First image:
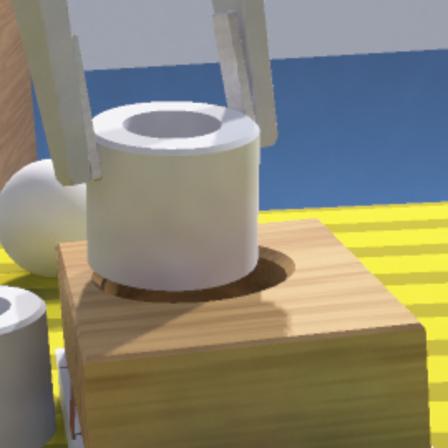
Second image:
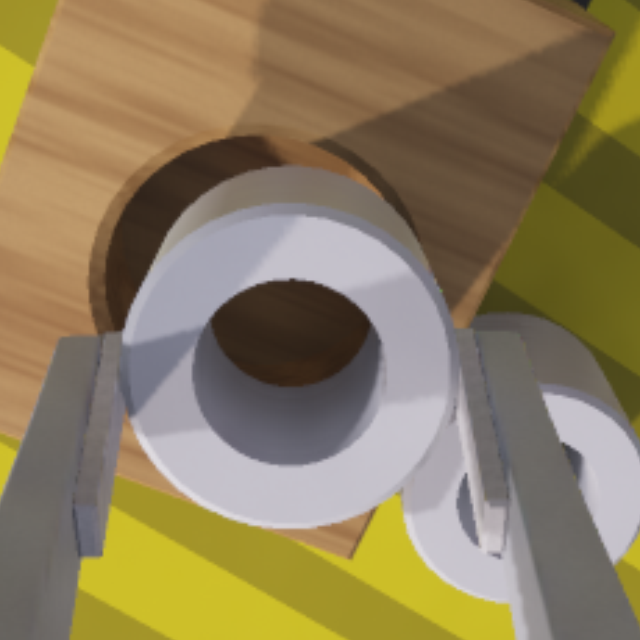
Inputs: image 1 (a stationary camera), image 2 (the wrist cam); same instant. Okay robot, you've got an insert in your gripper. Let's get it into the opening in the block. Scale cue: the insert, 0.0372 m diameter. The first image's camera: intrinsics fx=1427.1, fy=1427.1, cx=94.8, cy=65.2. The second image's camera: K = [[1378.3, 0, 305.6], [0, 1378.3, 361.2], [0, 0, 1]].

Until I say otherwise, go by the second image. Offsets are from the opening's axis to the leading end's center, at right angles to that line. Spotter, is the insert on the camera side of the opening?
No
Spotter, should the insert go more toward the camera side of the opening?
Yes
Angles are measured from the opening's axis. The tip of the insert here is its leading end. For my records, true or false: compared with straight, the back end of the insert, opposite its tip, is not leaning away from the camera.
True
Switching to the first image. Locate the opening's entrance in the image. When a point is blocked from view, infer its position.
(192, 270)
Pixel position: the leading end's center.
(171, 256)
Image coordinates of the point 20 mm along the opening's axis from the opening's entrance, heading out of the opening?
(186, 181)
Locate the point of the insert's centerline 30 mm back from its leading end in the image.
(171, 124)
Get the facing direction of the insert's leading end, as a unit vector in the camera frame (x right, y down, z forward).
[0.01, 0.97, 0.25]
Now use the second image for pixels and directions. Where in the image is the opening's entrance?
(257, 290)
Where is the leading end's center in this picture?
(290, 308)
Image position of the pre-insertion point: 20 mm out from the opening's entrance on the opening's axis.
(254, 347)
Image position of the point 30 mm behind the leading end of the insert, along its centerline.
(289, 373)
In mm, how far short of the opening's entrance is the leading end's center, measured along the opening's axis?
3.7 mm
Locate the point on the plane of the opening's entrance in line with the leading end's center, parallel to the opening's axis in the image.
(290, 299)
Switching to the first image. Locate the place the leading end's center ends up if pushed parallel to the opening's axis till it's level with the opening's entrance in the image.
(173, 273)
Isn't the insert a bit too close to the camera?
Yes
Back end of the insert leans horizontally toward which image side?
Right
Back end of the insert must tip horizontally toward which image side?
Left
